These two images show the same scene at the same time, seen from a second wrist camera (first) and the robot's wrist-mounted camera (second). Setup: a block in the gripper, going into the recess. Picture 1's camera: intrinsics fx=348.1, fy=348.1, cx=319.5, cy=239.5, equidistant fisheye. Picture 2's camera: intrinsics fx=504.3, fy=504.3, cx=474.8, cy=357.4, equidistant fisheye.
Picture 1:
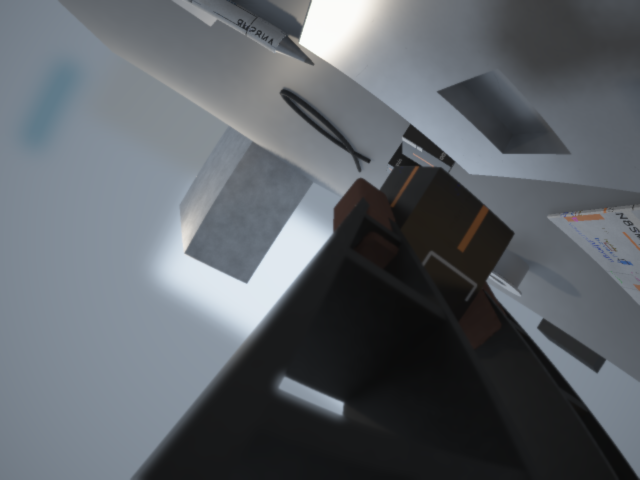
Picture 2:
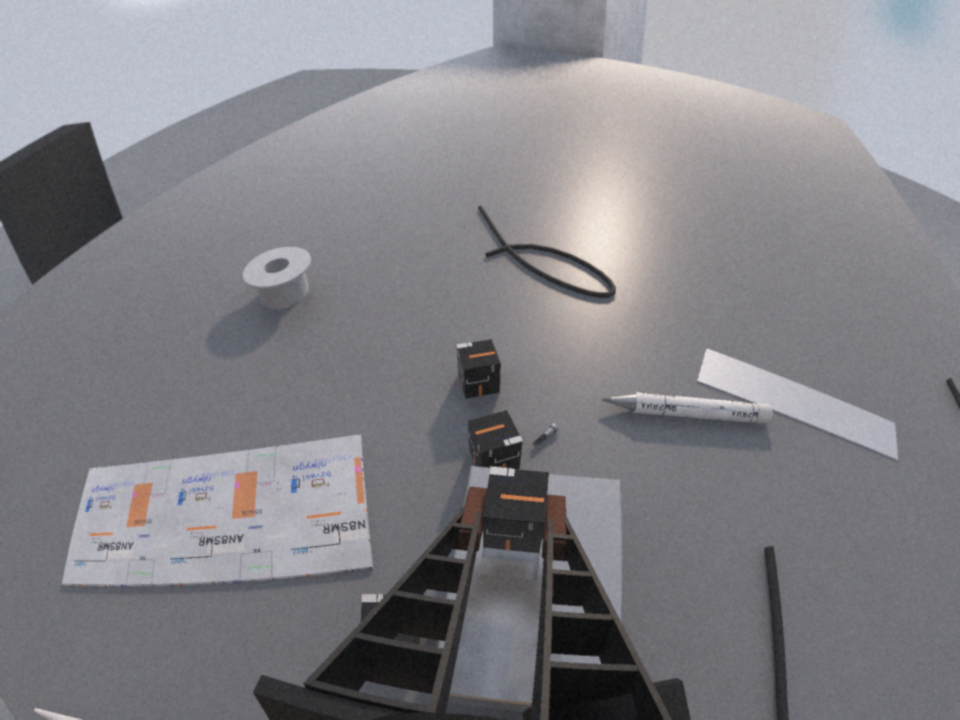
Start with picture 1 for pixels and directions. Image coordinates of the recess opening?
(501, 118)

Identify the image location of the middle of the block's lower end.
(452, 195)

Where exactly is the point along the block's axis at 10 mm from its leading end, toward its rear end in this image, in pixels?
(425, 239)

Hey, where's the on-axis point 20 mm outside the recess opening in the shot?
(454, 198)

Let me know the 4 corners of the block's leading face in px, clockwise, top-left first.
(395, 165), (440, 166), (515, 232), (460, 216)

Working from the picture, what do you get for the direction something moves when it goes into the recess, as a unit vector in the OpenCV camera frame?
[0.55, -0.83, -0.09]

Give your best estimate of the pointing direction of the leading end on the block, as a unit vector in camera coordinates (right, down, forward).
[0.55, -0.83, -0.09]

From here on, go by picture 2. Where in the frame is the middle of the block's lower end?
(514, 526)

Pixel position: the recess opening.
(511, 551)

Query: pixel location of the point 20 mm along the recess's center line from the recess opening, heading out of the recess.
(513, 528)

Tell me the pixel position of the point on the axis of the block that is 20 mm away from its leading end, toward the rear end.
(516, 499)

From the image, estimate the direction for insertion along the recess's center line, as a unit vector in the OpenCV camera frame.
[0.01, 0.72, 0.69]

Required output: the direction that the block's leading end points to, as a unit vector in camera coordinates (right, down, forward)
[0.02, 0.72, 0.69]

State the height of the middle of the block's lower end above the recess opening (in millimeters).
19.5 mm

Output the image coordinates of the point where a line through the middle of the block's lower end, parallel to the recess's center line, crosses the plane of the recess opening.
(511, 548)

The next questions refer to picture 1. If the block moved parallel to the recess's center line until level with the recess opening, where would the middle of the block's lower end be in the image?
(497, 119)

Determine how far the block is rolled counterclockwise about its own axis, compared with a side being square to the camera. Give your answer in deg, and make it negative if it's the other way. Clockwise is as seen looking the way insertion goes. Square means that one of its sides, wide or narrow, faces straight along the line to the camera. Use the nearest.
-28.4

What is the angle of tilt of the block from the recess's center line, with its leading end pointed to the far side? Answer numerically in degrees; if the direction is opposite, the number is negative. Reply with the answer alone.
-0.4

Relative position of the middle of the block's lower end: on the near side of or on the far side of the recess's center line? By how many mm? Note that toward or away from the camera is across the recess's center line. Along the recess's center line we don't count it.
far side, 1.1 mm

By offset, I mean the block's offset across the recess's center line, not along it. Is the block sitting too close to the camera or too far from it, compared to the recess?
Too far

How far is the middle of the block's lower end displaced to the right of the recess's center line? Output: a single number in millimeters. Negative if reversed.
-0.6

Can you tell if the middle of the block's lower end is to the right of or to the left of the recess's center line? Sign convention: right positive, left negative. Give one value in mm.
-0.6
